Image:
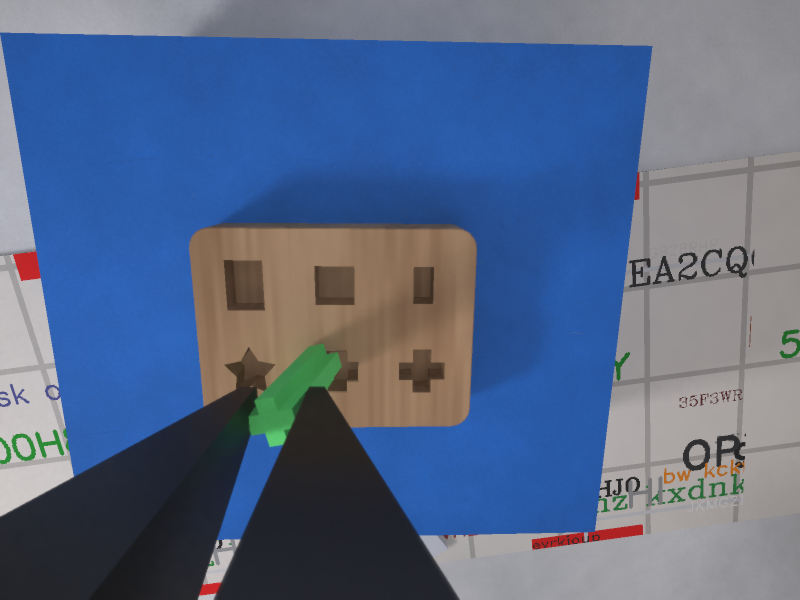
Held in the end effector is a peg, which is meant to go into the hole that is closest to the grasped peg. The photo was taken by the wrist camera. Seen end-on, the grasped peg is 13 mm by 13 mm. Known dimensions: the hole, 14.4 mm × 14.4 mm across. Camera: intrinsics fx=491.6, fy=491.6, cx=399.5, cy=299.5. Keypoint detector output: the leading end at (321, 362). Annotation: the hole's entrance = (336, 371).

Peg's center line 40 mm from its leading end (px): (275, 418)
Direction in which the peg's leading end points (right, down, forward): [0.15, -0.23, 0.96]
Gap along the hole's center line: 1 mm
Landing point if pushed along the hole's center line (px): (322, 361)
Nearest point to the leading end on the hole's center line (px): (336, 373)
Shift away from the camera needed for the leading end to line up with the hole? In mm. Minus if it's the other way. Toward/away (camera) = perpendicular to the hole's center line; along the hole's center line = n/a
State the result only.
2
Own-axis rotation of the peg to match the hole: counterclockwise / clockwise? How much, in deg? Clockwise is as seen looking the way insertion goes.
Clockwise, 15°
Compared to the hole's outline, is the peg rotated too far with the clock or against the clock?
against
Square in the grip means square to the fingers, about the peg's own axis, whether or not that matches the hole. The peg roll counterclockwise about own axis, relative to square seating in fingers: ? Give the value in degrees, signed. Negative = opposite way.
15
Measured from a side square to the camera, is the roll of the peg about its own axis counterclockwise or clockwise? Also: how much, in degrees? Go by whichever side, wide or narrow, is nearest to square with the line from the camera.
Clockwise, 36°
